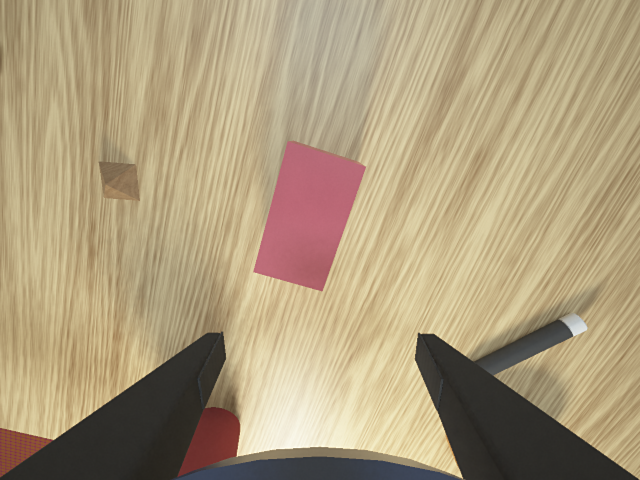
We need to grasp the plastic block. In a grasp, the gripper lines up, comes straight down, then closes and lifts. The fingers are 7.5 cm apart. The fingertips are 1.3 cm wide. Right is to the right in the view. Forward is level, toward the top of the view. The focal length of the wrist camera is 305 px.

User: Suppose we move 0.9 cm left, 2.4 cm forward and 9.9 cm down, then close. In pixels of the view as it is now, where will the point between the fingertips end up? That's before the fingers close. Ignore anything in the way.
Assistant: (308, 221)

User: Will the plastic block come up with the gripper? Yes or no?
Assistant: No
